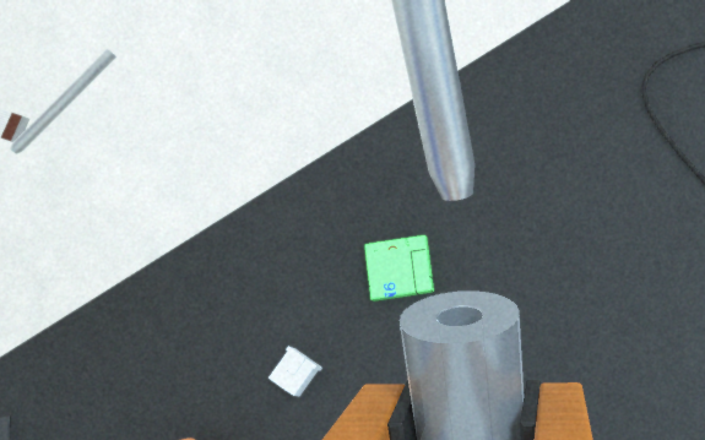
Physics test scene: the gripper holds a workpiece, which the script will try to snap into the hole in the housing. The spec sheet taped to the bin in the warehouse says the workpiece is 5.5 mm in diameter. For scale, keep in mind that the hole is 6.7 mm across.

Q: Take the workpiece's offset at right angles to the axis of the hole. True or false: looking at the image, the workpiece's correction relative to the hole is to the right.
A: False

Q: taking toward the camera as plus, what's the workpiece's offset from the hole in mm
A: +13.0 mm

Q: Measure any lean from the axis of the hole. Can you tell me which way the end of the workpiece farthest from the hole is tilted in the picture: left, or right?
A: Left

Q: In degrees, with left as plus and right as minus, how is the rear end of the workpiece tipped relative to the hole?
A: +6°
